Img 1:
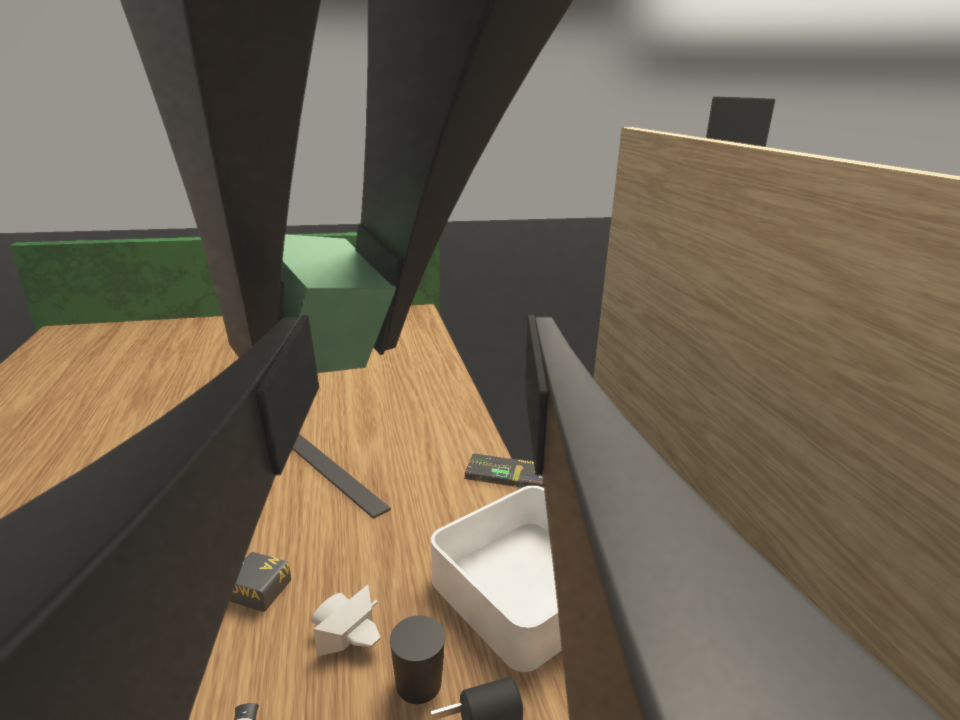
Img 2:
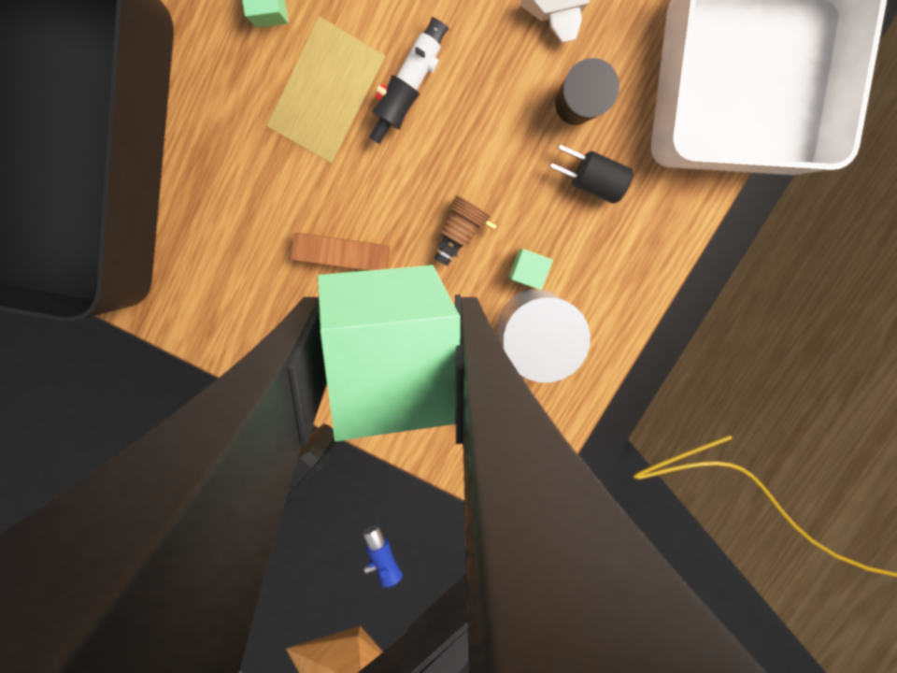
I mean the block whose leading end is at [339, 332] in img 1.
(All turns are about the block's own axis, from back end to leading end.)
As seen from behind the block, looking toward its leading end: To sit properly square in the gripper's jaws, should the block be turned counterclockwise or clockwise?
clockwise

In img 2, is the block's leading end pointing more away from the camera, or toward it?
away

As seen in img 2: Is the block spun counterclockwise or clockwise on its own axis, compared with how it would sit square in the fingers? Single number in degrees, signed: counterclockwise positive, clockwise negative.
13

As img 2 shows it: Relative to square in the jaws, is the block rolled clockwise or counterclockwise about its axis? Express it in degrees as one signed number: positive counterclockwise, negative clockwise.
13

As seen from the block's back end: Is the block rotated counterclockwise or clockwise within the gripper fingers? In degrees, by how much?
13° counterclockwise
